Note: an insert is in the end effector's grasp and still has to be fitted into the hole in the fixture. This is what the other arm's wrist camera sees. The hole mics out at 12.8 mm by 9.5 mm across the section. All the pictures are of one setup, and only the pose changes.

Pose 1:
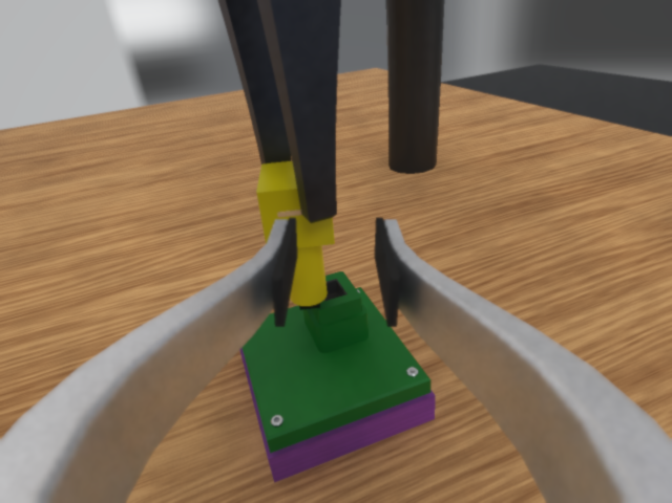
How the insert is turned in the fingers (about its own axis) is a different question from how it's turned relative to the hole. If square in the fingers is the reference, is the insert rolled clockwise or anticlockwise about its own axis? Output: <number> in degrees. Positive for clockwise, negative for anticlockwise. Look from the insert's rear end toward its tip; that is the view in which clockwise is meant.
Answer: 20.5
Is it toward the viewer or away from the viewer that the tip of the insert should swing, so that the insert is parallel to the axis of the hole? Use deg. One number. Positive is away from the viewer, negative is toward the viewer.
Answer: 0.8
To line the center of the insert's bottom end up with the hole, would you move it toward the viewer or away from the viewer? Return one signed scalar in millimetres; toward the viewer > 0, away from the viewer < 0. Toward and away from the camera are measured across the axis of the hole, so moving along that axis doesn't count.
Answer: -6.7
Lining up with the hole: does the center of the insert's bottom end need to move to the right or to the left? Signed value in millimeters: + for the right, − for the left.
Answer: 10.0
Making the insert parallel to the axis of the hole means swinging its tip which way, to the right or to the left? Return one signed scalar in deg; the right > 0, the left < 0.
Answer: 1.0

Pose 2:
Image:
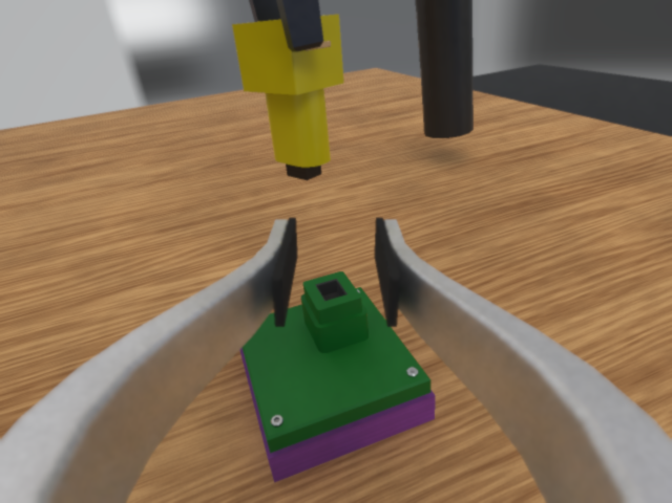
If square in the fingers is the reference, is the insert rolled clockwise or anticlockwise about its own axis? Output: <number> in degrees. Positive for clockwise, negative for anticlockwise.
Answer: -27.8
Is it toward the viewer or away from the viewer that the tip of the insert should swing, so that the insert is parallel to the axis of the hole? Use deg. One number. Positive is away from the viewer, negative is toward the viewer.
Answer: 2.1
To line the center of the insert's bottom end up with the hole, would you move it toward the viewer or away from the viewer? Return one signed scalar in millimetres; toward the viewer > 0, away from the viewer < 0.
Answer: 14.3
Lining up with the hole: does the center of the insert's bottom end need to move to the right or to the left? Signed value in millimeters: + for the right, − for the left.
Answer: 5.1
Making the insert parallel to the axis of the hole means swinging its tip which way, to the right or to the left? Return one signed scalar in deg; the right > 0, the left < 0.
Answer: 0.6

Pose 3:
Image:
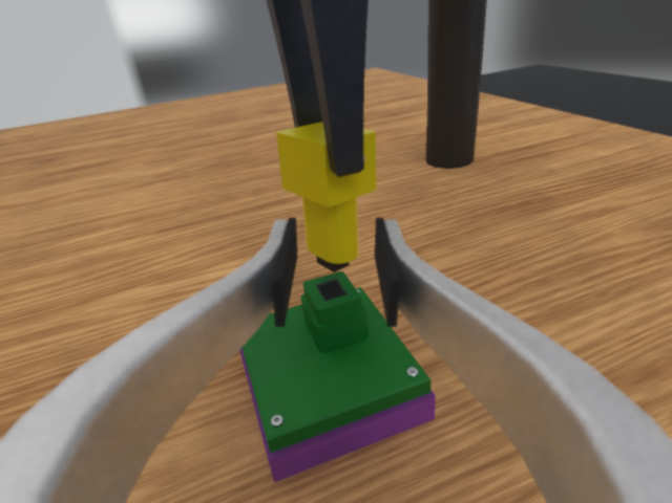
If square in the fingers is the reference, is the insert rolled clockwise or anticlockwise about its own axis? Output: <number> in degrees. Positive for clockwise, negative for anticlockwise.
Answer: -20.1
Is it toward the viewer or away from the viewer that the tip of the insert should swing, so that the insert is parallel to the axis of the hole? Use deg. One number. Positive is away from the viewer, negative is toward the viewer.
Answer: 2.7
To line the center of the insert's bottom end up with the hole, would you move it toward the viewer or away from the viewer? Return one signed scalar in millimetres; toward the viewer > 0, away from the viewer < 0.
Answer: 2.8
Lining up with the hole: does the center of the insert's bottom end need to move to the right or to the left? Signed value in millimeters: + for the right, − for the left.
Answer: -2.2
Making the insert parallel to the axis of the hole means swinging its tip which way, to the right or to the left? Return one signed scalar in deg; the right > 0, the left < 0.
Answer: 2.7

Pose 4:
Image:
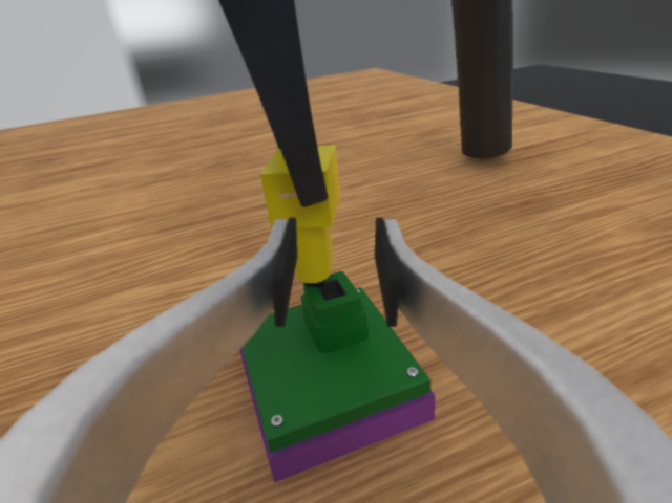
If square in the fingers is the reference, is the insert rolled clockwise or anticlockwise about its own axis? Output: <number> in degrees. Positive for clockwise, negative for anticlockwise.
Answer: 19.9
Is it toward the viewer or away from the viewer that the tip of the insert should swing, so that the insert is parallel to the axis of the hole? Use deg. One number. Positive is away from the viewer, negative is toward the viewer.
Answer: 0.0
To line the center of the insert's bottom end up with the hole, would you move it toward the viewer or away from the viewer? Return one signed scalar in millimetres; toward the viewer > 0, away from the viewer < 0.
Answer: 8.2
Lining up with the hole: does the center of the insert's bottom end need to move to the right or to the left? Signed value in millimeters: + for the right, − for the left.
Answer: 5.7
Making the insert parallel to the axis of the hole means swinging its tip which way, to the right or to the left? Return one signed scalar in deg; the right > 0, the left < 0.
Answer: 0.0

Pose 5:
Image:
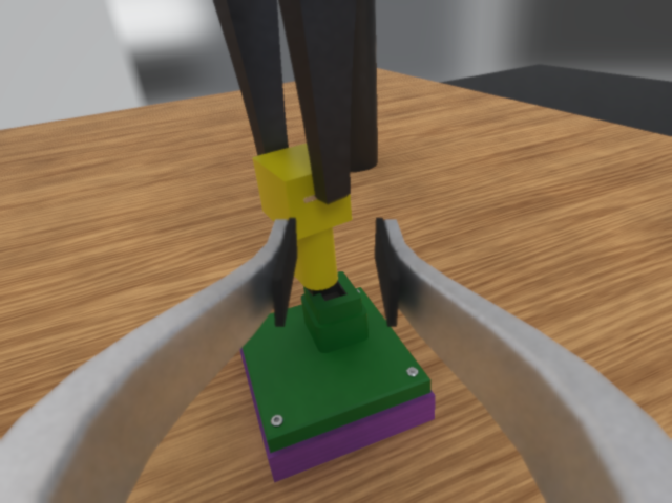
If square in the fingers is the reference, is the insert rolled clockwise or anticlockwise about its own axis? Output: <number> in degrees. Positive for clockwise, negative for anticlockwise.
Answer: 7.3
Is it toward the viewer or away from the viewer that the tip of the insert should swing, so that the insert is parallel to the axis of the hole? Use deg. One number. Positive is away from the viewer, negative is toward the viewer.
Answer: -1.6
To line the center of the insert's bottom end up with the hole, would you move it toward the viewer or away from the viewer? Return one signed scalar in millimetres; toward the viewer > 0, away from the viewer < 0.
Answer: -2.4
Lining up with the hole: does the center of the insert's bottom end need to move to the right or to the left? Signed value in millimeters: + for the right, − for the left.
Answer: 6.6
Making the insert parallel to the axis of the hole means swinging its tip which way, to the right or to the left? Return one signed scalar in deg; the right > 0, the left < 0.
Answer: 0.4

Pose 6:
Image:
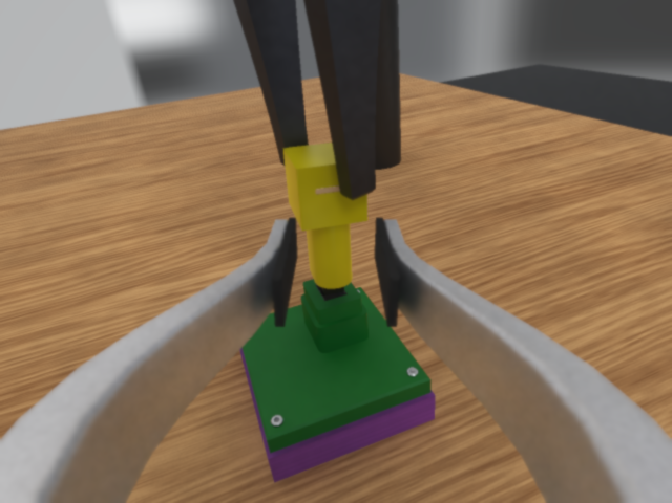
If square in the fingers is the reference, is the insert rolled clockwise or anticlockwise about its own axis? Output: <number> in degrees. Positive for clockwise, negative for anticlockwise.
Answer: 20.2
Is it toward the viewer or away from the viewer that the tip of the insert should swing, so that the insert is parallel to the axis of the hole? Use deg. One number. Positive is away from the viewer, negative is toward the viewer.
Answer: 3.2
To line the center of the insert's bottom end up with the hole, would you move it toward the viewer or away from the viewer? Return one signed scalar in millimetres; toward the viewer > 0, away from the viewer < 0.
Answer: -5.7
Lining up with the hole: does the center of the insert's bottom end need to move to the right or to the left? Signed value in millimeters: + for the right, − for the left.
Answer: -0.2
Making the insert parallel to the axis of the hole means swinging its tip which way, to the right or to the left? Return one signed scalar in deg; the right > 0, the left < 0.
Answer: 2.5

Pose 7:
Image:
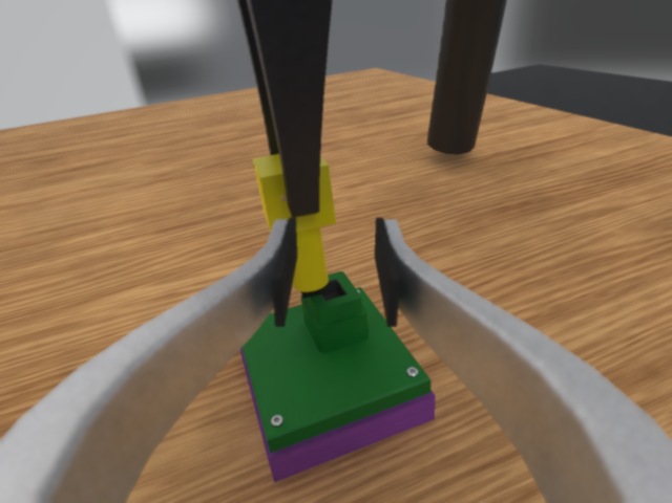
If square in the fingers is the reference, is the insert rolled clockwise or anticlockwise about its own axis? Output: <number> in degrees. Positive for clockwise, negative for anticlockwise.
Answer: -0.2
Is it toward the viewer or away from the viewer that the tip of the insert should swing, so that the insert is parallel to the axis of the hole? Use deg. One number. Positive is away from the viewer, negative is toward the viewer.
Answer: 4.3
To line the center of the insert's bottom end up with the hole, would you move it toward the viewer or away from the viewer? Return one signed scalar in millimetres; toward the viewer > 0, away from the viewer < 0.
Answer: -1.5
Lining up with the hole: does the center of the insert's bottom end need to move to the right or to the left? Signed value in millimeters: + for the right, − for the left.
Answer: 9.2
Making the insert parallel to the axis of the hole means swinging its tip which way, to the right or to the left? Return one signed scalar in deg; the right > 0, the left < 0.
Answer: -1.0
